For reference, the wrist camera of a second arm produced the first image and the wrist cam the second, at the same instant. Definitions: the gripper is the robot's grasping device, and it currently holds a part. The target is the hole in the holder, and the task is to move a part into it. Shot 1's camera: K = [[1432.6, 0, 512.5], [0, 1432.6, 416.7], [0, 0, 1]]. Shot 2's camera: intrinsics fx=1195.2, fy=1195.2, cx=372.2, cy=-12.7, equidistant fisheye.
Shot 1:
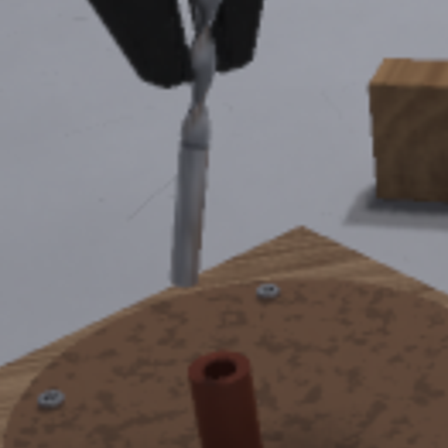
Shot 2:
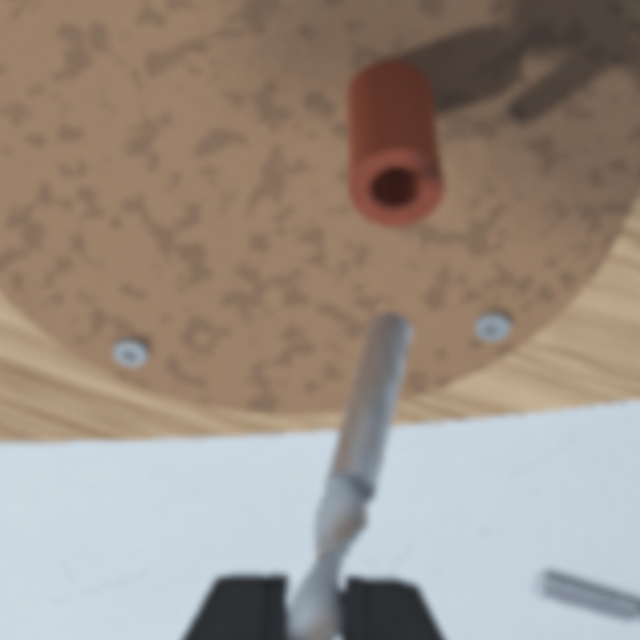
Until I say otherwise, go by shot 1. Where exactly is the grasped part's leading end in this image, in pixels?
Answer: [183, 282]

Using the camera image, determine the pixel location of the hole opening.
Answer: [219, 368]

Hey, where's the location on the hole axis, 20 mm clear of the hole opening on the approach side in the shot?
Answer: [203, 275]

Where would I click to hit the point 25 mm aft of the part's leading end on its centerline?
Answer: [193, 159]

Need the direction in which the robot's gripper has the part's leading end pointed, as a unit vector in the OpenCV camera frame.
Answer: [-0.19, 0.83, 0.53]

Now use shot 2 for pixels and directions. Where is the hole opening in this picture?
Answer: [396, 189]

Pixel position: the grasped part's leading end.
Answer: [391, 327]

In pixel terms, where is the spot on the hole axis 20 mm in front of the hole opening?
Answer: [405, 297]

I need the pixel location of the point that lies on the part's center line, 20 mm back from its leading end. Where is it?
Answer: [363, 439]

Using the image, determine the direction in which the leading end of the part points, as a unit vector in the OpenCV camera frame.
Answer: [0.16, -0.35, 0.92]

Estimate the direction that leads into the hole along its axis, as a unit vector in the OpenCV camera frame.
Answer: [-0.03, -0.45, 0.89]

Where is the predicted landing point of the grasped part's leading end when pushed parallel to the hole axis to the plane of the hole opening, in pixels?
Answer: [386, 254]

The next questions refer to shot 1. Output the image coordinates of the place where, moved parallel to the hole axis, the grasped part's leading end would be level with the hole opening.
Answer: [194, 344]

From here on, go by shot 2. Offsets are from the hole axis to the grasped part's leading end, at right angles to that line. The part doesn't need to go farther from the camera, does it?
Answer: No, it doesn't.

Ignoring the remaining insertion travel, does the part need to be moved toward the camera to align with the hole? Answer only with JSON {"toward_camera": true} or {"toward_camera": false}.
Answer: {"toward_camera": true}

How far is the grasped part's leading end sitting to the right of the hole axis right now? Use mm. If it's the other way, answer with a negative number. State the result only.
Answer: -1.9

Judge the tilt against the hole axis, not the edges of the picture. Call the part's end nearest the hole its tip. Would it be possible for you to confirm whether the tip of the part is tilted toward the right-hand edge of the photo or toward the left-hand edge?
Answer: It is tilted toward the right-hand edge.

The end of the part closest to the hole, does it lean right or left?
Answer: It leans right.

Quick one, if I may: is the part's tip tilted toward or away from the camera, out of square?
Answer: Away

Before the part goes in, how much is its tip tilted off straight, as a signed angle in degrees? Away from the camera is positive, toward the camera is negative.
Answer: +7°
